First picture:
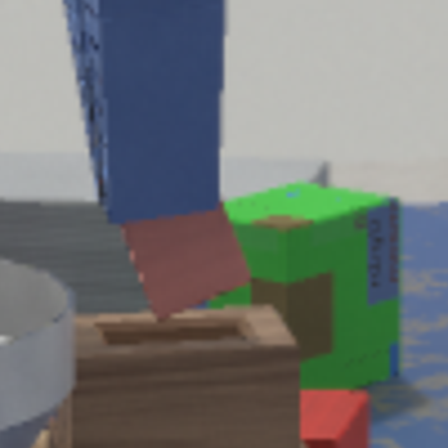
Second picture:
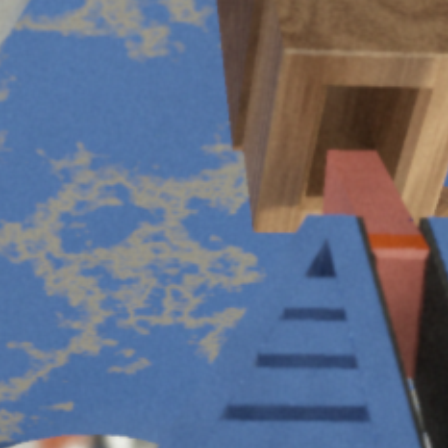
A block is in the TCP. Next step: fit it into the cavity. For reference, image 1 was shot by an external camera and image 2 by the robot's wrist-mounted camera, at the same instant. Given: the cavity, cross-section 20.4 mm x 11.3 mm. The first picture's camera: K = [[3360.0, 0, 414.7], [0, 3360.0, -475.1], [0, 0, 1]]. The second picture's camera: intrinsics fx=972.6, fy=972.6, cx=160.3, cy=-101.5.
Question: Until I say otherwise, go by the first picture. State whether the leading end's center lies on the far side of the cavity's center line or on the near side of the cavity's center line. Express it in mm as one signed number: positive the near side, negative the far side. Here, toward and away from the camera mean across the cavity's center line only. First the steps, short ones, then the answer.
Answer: The first picture: leading end at (203, 297), cavity at (175, 330)
The second picture: leading end at (345, 204), cavity at (361, 151)
Let g be the gap along the axis, d the offset away from the first picture's camera, and s the offset to the right in the first picture
s ≈ 4.1 mm
In the first picture it looks 4.5 mm out along the axis: 0.97 g + 0.24 d = 4.5
In the second picture it looks -3.5 mm across the axis (right is positive): 0.89 d - 0.46 s = -3.5
Solving: g = 5.1 mm, d = -1.8 mm
=> 1.8

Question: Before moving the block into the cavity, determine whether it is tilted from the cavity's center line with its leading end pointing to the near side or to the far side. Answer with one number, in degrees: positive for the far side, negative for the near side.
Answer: 3

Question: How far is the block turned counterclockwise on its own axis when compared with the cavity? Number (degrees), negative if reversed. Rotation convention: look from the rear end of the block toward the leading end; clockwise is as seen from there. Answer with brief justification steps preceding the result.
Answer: Across its leading end, its midline runs from (159, 316) to (246, 279)
Matched to the cavity, that would run from (159, 316) to (246, 279)
So it's rolled about 0°
=> 0

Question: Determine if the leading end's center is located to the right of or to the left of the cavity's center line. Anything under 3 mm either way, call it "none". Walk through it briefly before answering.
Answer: Leading end at (203, 297), cavity at (175, 330)
Gap along the axis ≈ 5.1 mm
Pushed straight in, it lands at (203, 332)
Its miss has a component of 28.0 px right
Scale that way ≈ 6.8 px/mm
Offset = 28.0 / 6.8 = 4.1 mm
=> Right

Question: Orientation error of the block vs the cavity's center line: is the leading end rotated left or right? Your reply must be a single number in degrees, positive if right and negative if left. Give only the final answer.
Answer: 20

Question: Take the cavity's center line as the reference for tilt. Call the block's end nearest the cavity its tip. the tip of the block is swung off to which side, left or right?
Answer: right
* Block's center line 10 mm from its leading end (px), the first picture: (179, 235)
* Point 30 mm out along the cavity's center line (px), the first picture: (174, 127)
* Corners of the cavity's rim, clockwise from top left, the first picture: (102, 324), (237, 317), (249, 335), (110, 343)
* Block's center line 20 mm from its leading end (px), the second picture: (388, 305)
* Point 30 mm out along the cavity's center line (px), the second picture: (419, 380)
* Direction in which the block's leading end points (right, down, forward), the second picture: [-0.04, -0.22, 0.97]
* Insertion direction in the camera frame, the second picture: [-0.02, -0.55, 0.84]
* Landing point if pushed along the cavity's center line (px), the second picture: (338, 171)
